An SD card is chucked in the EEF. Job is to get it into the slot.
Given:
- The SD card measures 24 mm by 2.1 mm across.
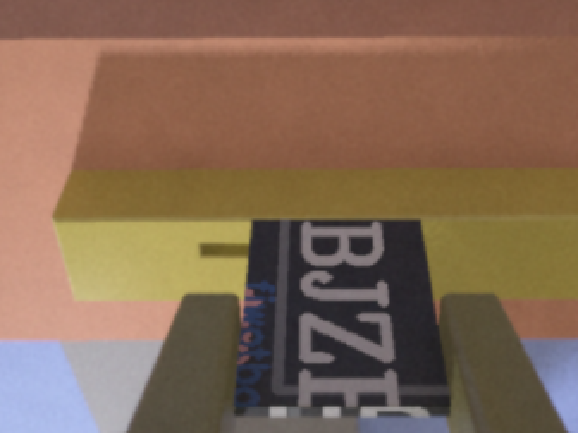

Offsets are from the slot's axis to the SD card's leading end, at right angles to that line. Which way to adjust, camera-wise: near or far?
Far.

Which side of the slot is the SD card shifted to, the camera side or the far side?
The camera side, 21.3 mm.

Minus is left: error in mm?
10.2 mm

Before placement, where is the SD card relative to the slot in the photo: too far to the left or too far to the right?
It's too far to the right.
